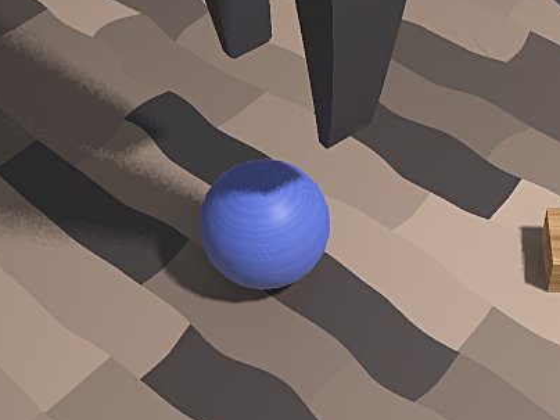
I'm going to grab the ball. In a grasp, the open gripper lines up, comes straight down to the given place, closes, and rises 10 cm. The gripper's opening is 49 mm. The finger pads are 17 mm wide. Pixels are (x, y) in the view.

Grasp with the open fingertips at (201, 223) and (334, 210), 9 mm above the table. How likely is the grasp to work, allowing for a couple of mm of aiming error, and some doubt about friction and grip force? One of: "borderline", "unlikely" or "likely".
likely
